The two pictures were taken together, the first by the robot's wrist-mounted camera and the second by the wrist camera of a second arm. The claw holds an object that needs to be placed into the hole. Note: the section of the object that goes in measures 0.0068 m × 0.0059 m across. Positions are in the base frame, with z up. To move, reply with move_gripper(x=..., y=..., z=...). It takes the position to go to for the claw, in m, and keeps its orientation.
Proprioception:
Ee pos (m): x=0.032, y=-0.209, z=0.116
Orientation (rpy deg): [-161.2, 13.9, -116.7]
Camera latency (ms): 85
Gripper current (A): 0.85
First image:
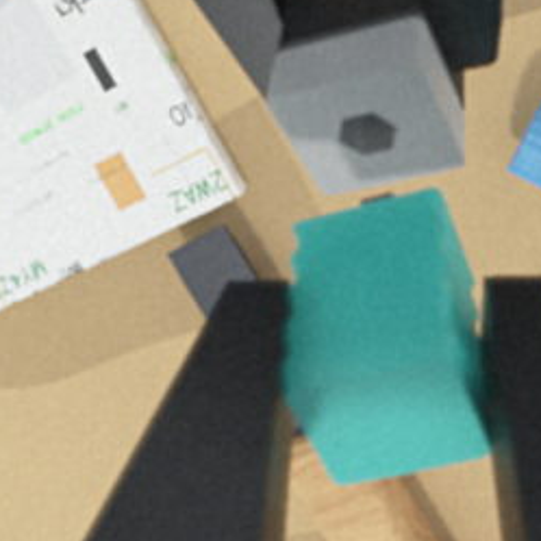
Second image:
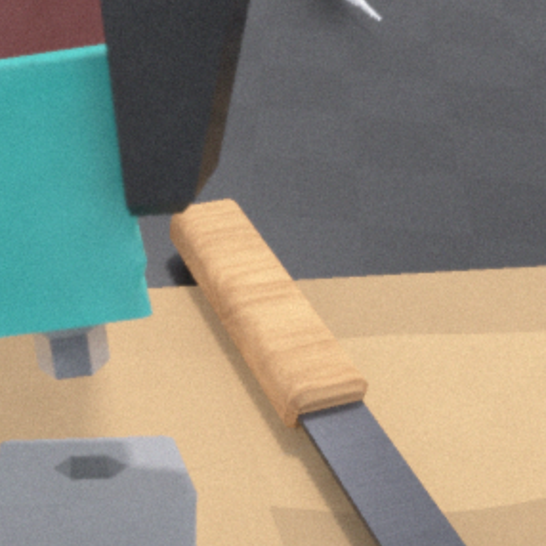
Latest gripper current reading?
0.85 A

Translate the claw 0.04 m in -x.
move_gripper(x=-0.008, y=-0.209, z=0.116)
